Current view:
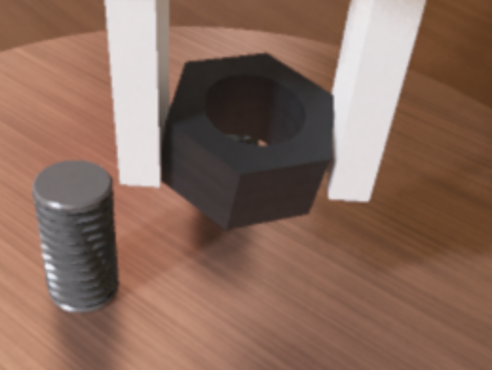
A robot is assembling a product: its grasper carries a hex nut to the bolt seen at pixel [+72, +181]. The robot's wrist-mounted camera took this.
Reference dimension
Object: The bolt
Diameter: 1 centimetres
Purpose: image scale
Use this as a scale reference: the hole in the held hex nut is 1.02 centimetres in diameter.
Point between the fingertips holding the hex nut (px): (245,160)
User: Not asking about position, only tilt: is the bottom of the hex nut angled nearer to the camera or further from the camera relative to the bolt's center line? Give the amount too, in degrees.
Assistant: Further, 10 degrees
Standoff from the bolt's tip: 8.1 mm
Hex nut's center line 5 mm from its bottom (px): (248,134)
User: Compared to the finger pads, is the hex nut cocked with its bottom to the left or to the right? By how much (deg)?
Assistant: Left, 6 degrees
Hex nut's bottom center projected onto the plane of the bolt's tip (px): (234,224)
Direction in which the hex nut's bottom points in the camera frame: [-0.14, 0.60, 0.78]
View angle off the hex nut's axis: 45 degrees
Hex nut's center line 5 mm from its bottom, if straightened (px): (243,128)
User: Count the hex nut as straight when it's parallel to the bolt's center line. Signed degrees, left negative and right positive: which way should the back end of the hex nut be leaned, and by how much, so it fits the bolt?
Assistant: -5°
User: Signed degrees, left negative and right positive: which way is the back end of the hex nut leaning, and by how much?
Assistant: +5°
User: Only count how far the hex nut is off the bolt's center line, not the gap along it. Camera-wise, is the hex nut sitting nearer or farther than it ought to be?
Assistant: nearer
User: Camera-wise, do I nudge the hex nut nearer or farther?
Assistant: farther
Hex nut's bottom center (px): (239,167)
